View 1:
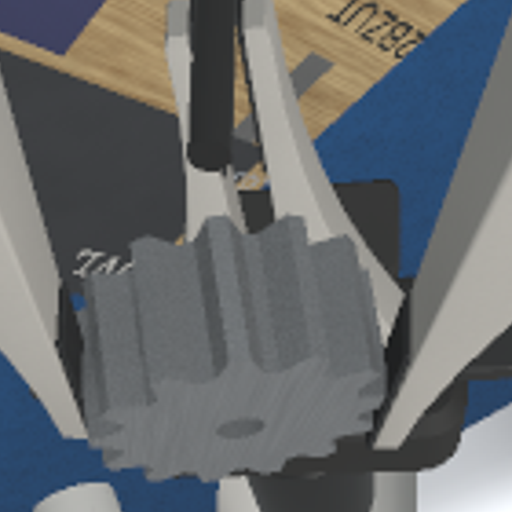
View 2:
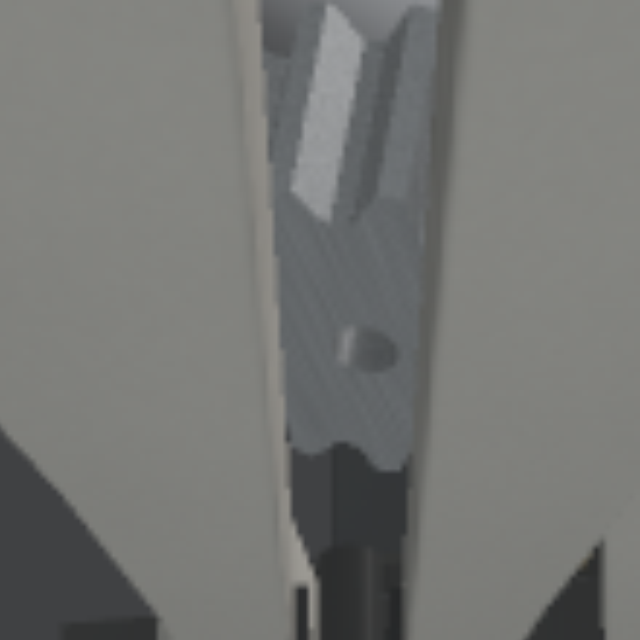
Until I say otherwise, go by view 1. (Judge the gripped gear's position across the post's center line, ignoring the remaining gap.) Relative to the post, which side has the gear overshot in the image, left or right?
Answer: Right

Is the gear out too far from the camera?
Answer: Yes

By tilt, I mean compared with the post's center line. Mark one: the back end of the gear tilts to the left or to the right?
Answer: right

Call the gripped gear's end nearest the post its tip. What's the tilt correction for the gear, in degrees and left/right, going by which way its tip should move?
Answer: 10° right
